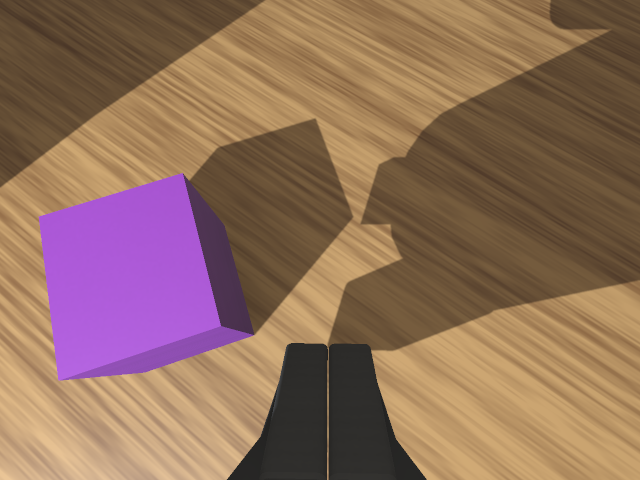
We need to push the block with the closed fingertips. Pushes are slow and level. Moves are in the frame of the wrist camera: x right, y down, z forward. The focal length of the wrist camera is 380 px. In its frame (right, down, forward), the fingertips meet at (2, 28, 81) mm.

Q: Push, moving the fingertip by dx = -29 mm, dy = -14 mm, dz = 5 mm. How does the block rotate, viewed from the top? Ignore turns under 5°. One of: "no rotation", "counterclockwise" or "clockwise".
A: no rotation

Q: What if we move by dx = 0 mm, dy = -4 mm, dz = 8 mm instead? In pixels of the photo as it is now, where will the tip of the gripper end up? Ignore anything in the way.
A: (327, 341)

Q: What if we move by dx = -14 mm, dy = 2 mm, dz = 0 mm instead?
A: (260, 378)

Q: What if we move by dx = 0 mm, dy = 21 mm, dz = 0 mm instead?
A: (328, 465)
